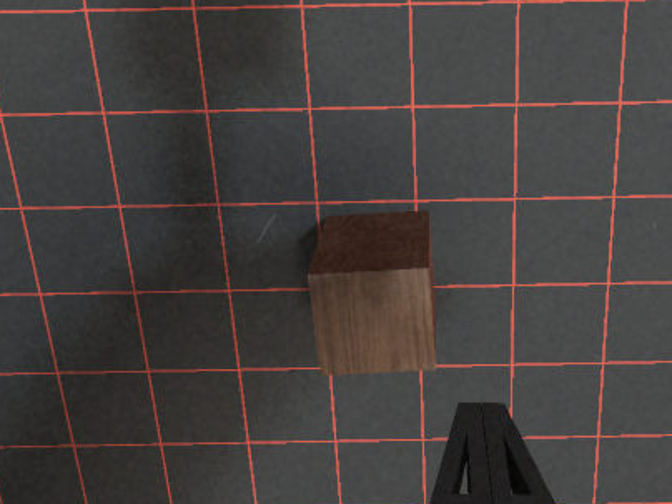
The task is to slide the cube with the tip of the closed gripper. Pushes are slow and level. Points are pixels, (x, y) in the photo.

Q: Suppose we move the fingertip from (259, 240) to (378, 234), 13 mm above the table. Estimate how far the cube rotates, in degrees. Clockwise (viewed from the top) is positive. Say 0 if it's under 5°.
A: 47

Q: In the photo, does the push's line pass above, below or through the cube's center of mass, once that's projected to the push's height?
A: Above it

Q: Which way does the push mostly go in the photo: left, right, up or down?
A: right
